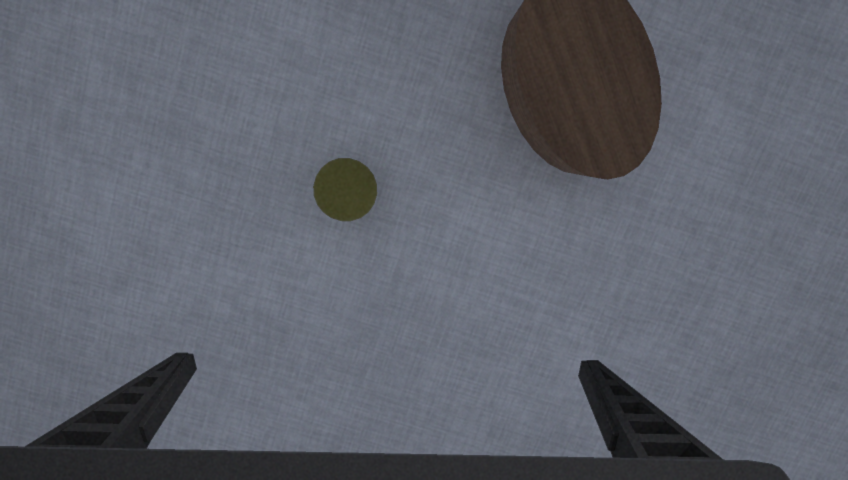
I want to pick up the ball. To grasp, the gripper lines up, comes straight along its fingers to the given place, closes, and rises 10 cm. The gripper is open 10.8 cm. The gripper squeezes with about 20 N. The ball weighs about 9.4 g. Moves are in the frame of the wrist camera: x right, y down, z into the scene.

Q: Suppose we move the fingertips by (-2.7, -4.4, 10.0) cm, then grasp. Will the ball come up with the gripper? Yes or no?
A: No
